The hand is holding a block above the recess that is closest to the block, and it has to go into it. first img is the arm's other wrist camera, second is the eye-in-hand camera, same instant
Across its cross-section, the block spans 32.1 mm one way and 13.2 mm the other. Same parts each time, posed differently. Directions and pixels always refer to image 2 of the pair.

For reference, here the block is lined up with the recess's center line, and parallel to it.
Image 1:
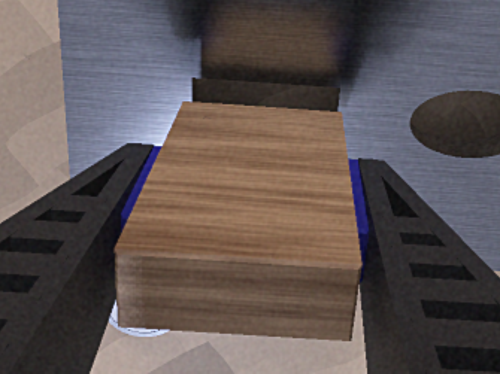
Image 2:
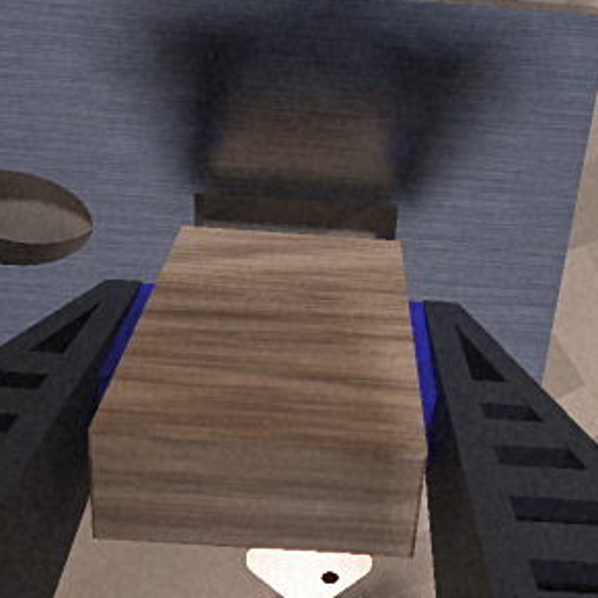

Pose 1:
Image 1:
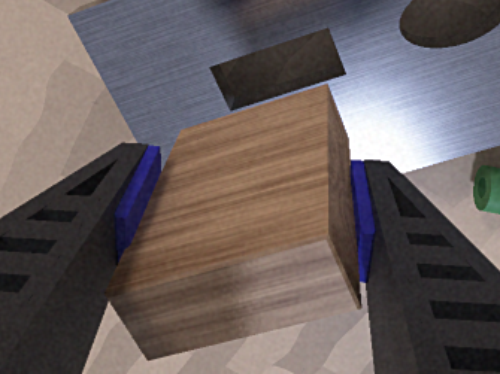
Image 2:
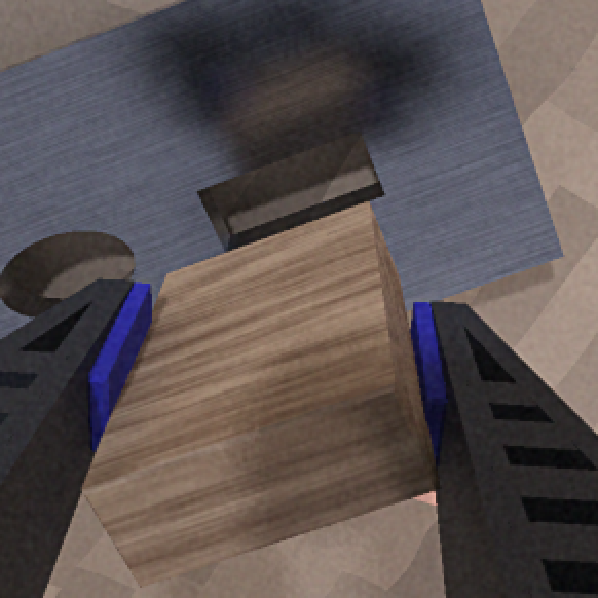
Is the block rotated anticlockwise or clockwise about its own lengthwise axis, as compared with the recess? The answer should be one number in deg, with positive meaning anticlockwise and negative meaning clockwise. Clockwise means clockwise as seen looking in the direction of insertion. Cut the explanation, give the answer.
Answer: 0
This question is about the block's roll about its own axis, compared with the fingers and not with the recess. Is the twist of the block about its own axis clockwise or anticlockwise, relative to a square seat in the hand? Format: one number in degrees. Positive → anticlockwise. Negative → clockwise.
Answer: 25
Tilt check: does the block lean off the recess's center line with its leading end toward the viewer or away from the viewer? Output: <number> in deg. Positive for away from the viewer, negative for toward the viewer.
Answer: 0
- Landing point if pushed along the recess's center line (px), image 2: [291, 194]
